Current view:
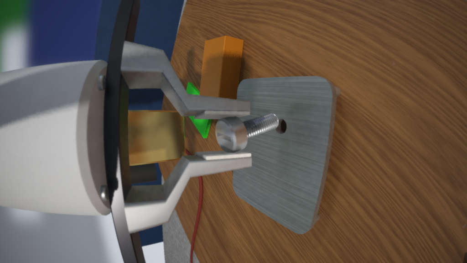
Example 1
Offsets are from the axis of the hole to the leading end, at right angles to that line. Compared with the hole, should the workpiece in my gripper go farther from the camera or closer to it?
It should go farther from the camera.

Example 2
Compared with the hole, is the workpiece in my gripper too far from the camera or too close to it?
It's too close to the camera.

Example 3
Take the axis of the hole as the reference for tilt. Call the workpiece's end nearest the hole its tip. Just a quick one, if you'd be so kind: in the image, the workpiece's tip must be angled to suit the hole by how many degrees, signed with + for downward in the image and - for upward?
+11°

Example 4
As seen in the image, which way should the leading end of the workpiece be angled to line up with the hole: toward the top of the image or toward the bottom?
bottom

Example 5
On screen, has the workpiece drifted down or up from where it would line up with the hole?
Up

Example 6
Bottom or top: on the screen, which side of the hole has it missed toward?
top

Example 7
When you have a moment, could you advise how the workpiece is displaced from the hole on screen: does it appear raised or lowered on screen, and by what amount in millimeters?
Raised, 3.0 mm
